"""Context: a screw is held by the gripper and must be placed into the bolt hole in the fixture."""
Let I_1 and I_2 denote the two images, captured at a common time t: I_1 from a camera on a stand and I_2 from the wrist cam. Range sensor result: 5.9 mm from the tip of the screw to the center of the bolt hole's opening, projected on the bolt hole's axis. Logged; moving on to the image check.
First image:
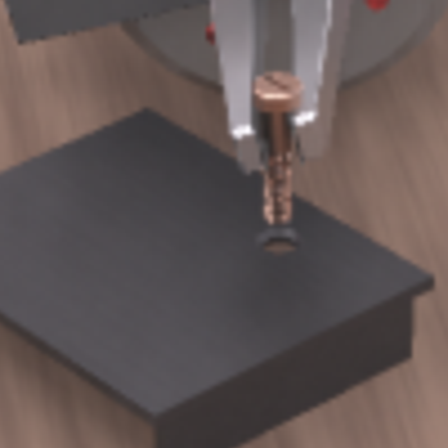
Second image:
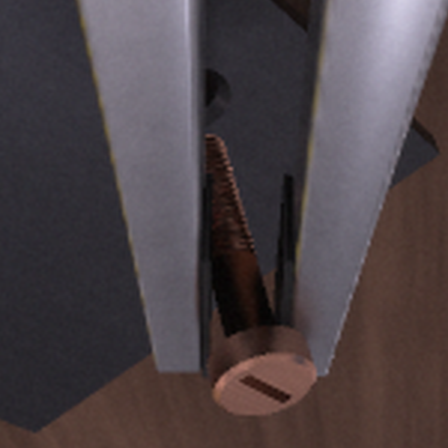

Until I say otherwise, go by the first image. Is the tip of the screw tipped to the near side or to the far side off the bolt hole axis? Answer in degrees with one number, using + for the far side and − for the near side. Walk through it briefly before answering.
If it were straight, the screw would be seen about 58° from end-on
It's seen about 58° from end-on
Its back end leans 58 - 58 = 0°
=> 0

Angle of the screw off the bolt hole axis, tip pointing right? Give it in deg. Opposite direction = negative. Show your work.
Tip at (279, 217)
20 mm back along its center line: (278, 126)
If it were straight, that would be at (278, 126)
The difference has a component of 0.0 px right
At about 5.33 px/mm, that's 0.0 / 5.33 = 0.0 mm
Its back end leans asin(0.0 / 20) = 0° that way
=> 0
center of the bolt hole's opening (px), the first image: (279, 240)
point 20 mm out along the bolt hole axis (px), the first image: (278, 150)
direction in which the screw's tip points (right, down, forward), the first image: [0.02, 0.84, 0.54]
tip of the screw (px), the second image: (201, 150)
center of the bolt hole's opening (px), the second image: (189, 100)
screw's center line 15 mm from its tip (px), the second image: (232, 266)
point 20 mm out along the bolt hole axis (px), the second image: (230, 251)
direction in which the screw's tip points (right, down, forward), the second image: [-0.22, -0.86, 0.46]
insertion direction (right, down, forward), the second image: [-0.22, -0.86, 0.46]
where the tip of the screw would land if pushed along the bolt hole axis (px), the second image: (189, 108)
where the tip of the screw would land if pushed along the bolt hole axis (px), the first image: (279, 243)

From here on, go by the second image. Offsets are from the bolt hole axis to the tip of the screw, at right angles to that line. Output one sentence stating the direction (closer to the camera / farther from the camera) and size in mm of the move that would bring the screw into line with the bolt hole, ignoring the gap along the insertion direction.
Move it 1.0 mm closer to the camera.

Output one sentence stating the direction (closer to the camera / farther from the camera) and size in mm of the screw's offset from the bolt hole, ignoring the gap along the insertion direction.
The screw is 1.0 mm farther from the camera.
